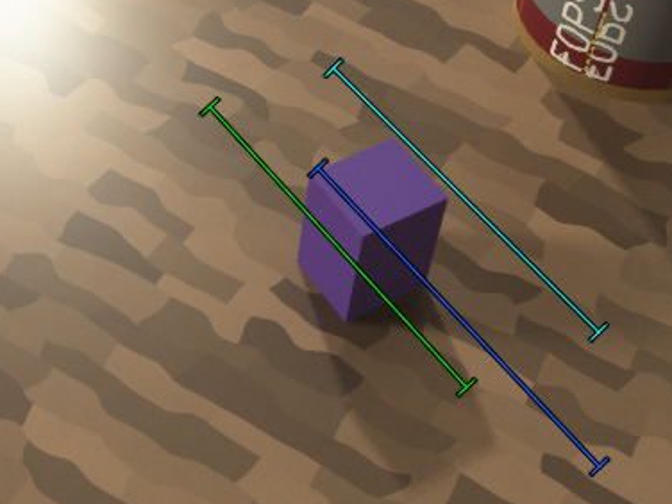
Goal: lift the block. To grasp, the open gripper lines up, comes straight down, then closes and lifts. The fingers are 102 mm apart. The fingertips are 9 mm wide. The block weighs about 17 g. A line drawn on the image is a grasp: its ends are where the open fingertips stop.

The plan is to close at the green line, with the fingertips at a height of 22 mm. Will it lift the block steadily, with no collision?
Yes
